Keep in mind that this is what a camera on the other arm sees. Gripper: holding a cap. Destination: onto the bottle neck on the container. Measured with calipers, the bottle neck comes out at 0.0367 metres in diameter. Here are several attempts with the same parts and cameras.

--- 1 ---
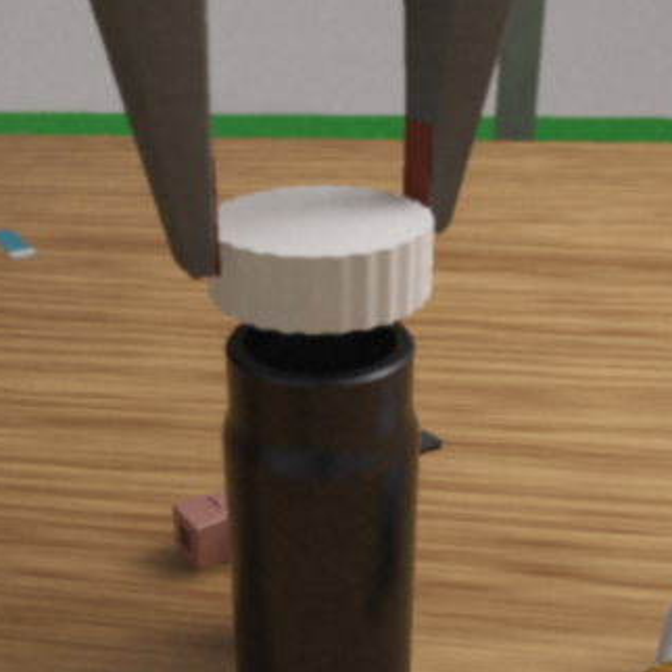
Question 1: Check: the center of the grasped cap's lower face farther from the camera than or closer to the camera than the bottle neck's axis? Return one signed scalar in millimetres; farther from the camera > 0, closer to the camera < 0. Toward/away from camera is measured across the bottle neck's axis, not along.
0.0
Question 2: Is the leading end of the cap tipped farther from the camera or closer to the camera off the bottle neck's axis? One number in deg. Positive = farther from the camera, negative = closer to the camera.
0.0
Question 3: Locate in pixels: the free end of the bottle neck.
(319, 338)

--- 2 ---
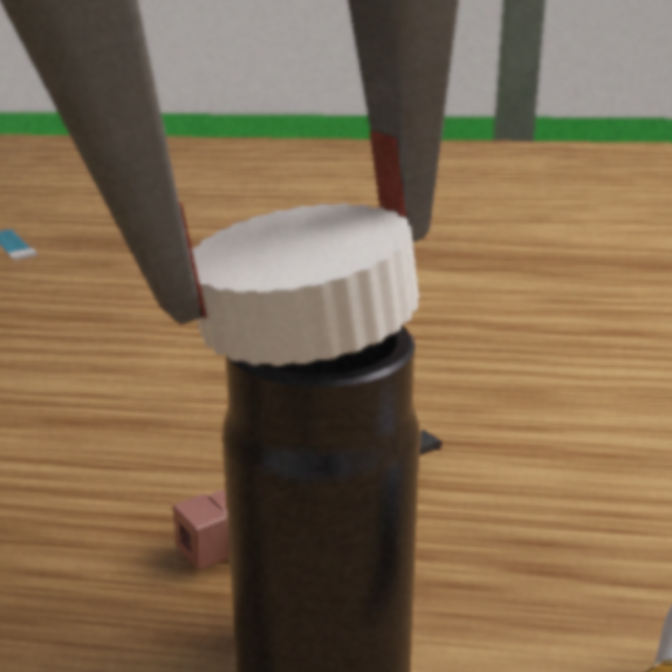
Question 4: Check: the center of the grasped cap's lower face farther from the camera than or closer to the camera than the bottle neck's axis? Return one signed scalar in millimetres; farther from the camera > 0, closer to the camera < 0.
-1.3
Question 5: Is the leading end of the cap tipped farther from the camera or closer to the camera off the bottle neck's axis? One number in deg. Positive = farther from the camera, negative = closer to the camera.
1.1
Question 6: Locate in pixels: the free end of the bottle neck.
(319, 338)

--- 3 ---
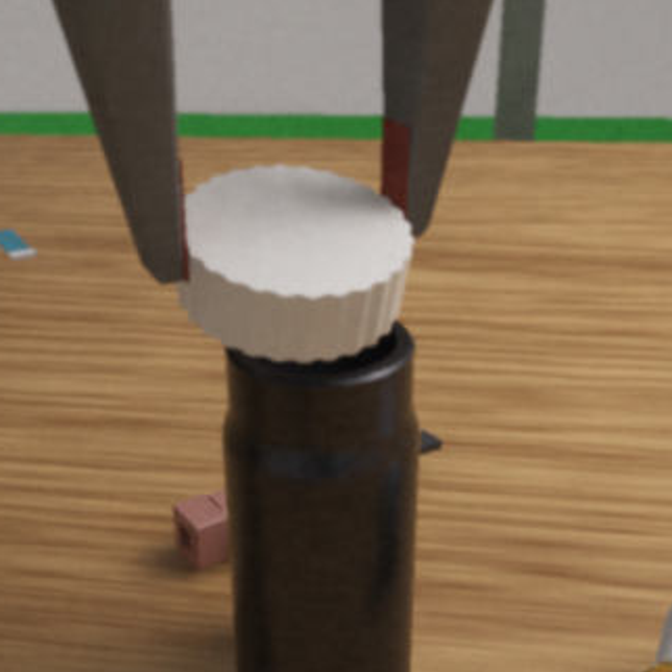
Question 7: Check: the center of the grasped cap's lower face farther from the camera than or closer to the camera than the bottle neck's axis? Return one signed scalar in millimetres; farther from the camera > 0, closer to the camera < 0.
-3.4
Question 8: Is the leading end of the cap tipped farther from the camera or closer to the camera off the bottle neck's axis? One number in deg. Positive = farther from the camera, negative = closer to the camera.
14.5
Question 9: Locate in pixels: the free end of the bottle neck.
(319, 338)

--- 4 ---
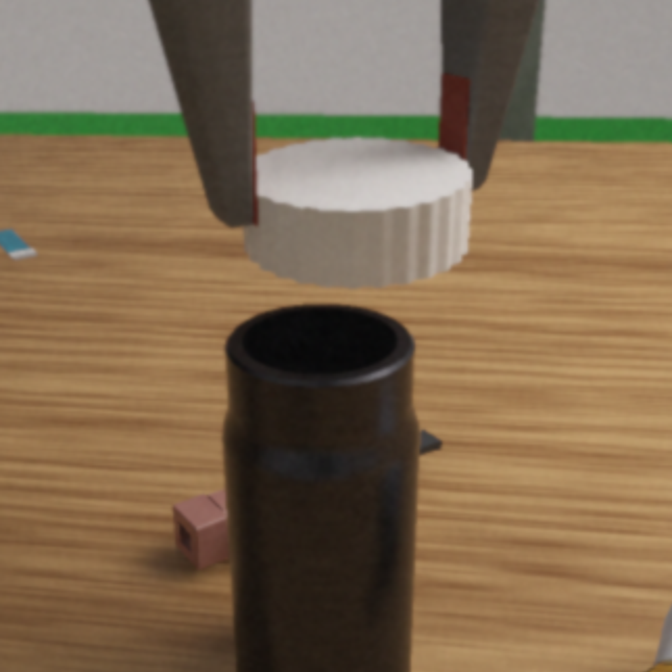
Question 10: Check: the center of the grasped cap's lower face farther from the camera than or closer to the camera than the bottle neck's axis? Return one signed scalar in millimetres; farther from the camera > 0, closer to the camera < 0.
2.9
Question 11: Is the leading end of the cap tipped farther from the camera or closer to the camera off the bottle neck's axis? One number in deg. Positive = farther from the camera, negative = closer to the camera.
2.7
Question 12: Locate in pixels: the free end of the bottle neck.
(319, 338)

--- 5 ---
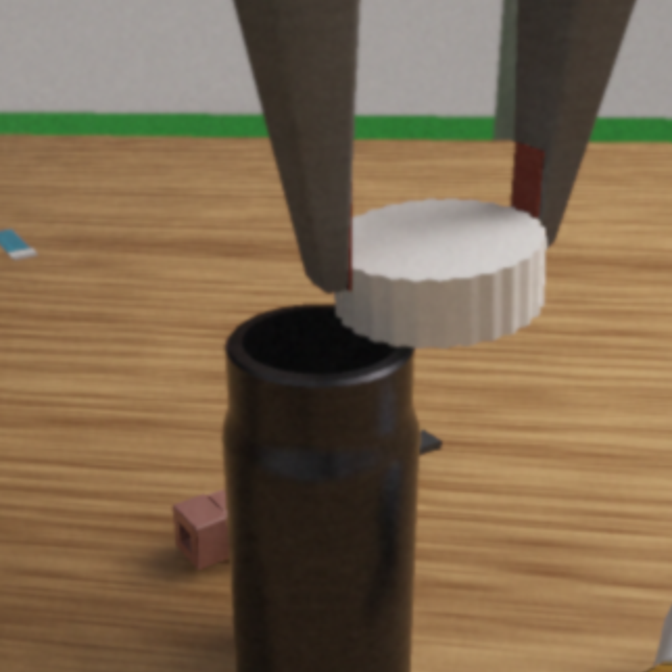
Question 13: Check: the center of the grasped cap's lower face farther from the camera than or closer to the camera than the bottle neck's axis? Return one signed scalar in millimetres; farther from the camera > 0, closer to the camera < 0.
13.7
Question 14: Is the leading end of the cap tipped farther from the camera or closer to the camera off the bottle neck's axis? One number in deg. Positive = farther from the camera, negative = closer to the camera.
3.0
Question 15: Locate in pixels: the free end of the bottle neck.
(319, 338)

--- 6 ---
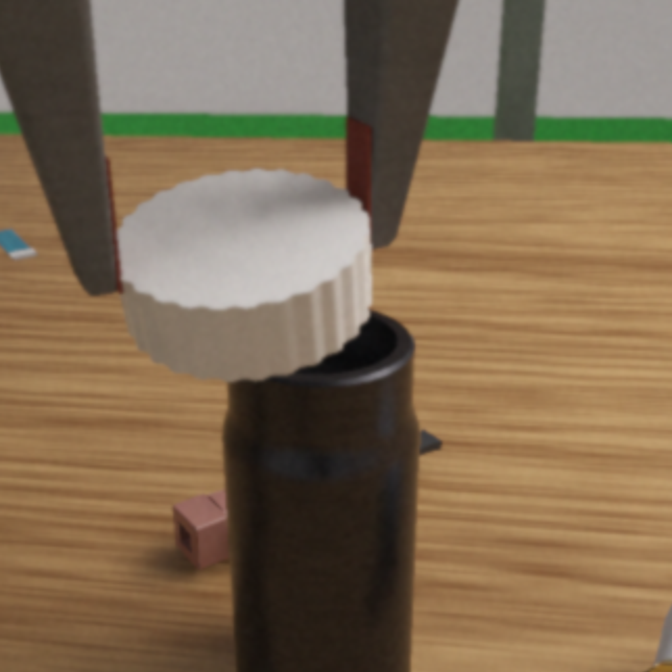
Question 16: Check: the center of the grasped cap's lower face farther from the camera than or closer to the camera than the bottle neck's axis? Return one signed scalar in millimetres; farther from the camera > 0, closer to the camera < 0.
-17.8
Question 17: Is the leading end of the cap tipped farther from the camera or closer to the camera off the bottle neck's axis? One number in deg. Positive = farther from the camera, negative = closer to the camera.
12.9
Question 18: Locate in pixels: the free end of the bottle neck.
(319, 338)

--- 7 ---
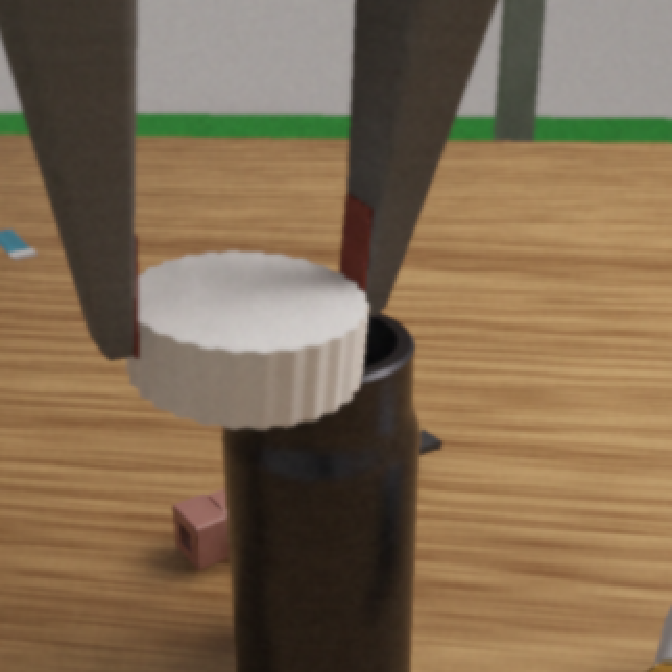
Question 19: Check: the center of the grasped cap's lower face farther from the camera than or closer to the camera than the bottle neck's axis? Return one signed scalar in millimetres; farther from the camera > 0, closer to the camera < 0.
-14.9
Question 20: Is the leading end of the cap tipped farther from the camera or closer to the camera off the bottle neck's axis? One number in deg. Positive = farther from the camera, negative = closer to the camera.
1.6
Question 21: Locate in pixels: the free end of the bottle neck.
(319, 338)
